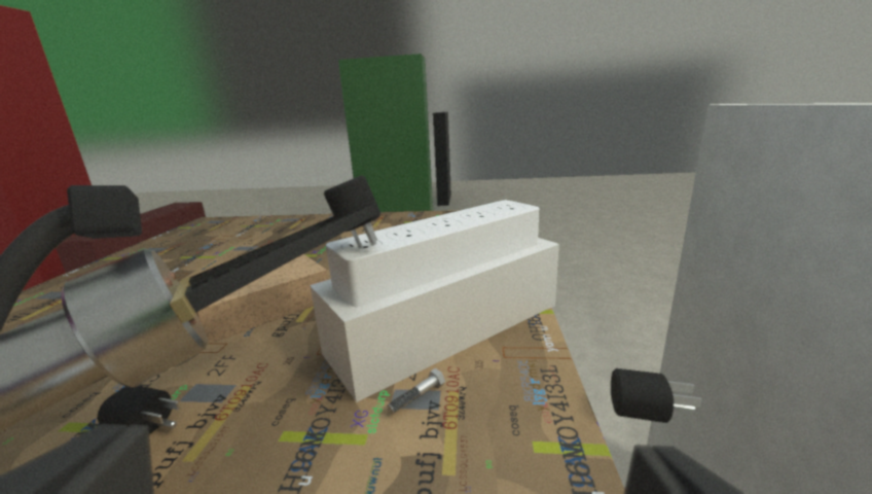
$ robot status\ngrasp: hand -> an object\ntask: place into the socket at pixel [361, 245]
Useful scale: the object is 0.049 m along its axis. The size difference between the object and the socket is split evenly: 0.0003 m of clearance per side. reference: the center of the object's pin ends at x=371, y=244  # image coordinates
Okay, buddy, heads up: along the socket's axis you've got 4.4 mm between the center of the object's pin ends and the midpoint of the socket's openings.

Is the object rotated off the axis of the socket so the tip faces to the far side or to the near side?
Near side

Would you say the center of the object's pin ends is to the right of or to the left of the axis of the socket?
Right

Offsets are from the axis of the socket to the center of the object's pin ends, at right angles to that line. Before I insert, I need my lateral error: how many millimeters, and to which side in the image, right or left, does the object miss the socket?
7.1 mm, right

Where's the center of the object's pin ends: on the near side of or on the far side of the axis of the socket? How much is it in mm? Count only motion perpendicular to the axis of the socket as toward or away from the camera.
Hard to tell from this view: probably between 19.0 mm to the near side and 8.0 mm to the near side. A closer look or another angle would help.

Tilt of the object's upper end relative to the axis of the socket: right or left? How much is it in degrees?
17 degrees left

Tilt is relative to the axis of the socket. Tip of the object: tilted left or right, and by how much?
Right by 17°

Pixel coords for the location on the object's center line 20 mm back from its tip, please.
x=360, y=219

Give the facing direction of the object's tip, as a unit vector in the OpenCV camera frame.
[0.37, 0.90, 0.24]

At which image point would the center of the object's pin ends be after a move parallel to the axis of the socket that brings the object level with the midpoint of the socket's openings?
x=371, y=250

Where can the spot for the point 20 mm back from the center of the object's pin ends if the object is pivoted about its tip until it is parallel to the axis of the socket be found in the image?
x=368, y=218

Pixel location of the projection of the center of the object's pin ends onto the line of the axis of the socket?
x=361, y=239
